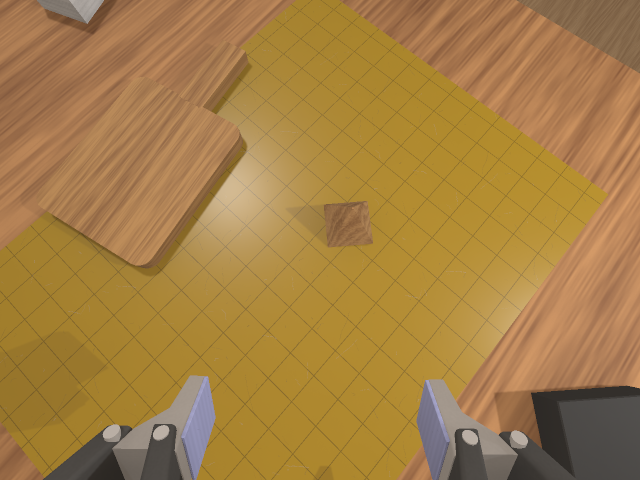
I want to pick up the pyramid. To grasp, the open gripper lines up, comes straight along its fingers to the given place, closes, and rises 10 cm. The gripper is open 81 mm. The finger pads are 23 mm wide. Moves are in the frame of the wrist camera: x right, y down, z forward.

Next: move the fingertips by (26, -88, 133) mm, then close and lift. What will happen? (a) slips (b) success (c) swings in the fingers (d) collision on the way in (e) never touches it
b

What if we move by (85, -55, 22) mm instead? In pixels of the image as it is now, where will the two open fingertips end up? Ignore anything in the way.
(414, 254) and (591, 257)

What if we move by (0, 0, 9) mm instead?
(219, 387) and (413, 390)

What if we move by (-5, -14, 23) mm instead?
(217, 343) and (394, 346)

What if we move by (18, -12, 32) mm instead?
(271, 342) and (437, 344)

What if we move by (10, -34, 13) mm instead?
(245, 304) and (435, 307)

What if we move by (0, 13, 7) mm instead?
(217, 420) and (415, 423)

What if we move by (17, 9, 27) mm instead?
(266, 388) and (438, 391)

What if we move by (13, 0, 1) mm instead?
(246, 396) and (452, 399)
